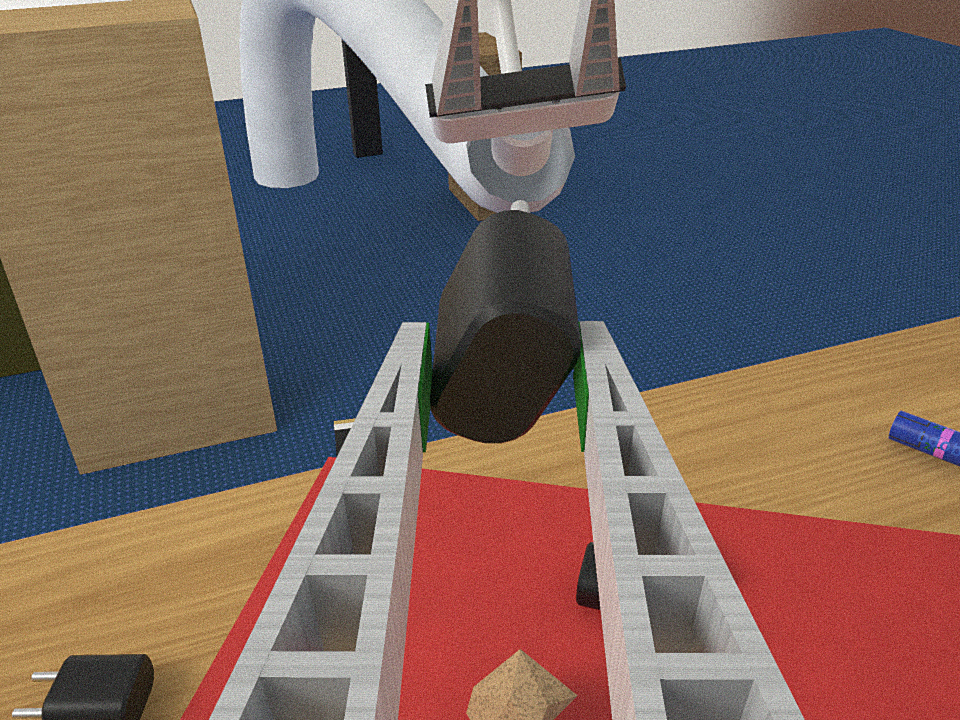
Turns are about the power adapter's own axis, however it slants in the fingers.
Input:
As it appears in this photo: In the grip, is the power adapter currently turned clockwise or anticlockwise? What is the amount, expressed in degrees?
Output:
clockwise, 26 deg
